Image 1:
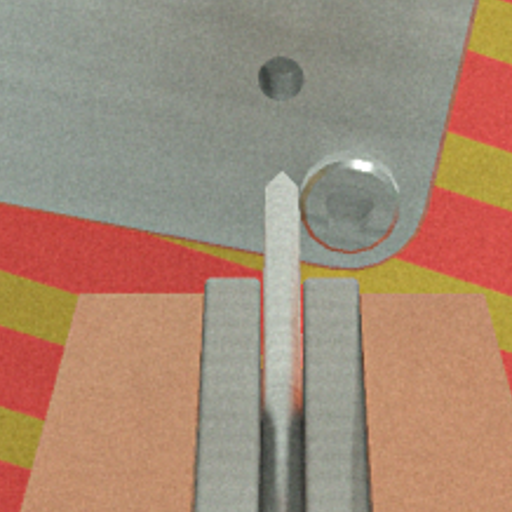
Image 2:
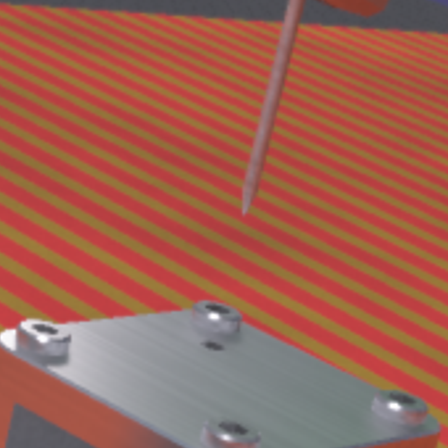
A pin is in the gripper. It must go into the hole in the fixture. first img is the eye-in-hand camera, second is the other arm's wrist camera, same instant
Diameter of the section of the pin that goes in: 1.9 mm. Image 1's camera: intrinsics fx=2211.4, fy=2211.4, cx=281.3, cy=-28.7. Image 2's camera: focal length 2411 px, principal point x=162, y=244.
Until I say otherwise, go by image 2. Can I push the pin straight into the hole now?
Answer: Yes. It's lined up and straight, so guide it straight in.
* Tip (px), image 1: x=281, y=174
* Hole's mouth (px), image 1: x=280, y=78
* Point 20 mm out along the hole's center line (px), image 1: x=279, y=186
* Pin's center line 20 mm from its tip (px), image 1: x=281, y=324
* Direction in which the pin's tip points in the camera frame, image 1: [0.00, -0.29, 0.96]
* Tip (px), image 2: x=243, y=214
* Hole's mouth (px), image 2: x=212, y=345
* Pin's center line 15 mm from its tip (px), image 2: x=272, y=99
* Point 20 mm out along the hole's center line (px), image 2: x=248, y=196
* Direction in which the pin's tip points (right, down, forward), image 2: [-0.23, 0.94, 0.24]
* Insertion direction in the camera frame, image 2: [-0.22, 0.94, 0.27]
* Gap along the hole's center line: 18 mm
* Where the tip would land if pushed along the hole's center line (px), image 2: x=212, y=345
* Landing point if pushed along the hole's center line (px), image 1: x=282, y=80
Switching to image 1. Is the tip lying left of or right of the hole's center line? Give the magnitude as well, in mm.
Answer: 0 mm
